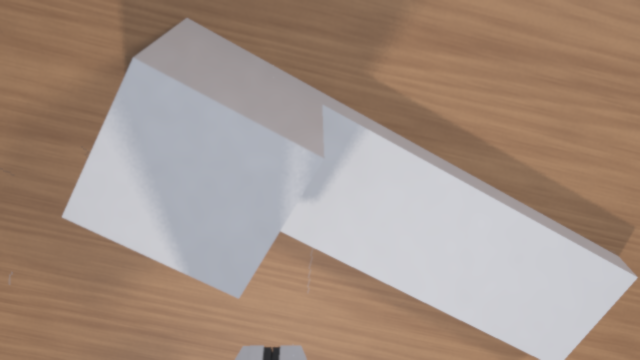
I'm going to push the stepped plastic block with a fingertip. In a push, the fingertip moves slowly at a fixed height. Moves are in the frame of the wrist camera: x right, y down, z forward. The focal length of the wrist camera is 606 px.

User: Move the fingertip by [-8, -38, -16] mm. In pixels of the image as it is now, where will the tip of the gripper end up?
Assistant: [227, 195]

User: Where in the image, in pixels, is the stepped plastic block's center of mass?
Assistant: [312, 185]

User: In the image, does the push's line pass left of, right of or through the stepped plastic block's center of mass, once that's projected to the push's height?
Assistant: Left of it

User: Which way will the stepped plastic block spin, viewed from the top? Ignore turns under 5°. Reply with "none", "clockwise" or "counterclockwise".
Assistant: clockwise

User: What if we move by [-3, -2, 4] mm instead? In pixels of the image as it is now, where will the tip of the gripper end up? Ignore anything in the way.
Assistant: [260, 345]
